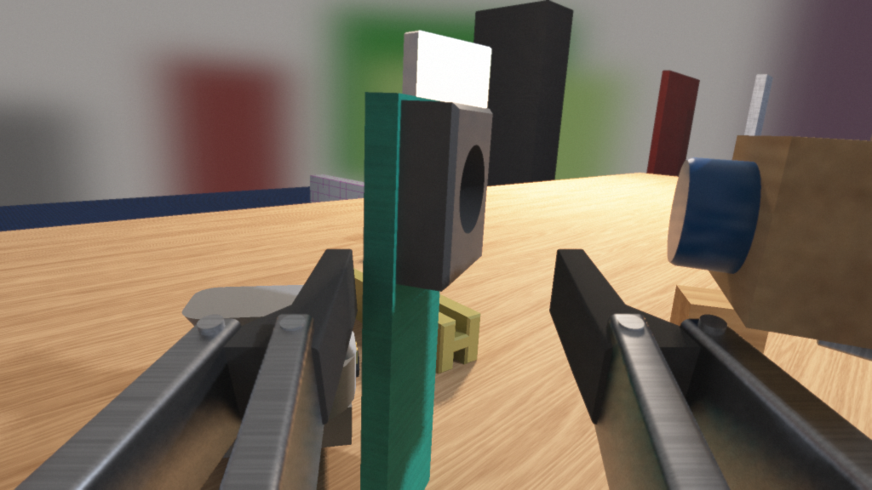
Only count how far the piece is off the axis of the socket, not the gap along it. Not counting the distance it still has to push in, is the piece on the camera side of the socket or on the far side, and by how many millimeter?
On the camera side, 12 mm.
